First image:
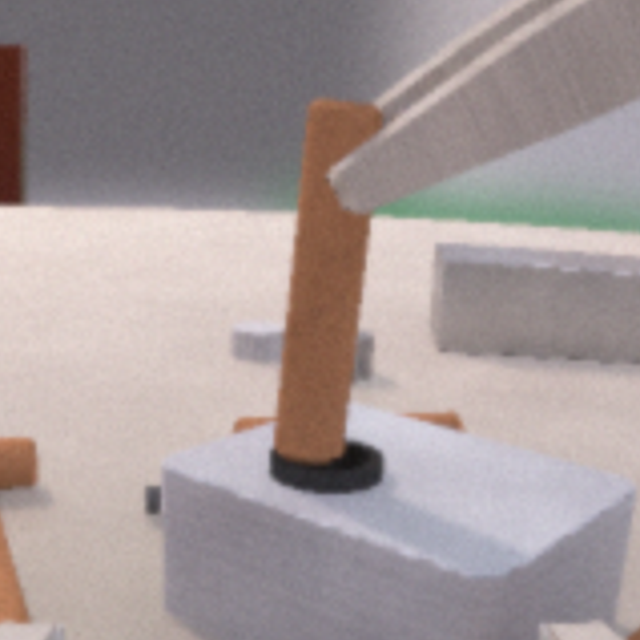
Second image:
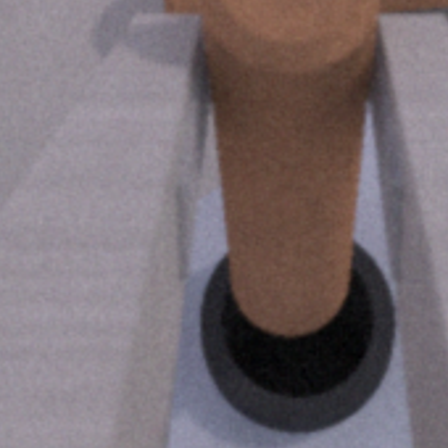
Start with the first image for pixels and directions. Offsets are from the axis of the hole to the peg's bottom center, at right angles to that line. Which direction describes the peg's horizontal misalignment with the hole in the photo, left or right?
Left

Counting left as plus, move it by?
-5 mm

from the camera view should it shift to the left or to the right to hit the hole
to the right

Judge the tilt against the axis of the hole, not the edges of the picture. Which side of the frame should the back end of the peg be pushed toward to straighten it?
Left

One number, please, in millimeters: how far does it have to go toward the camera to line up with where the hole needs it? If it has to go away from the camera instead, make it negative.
-3 mm

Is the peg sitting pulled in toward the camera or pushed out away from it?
Pulled in toward the camera, 3 mm.
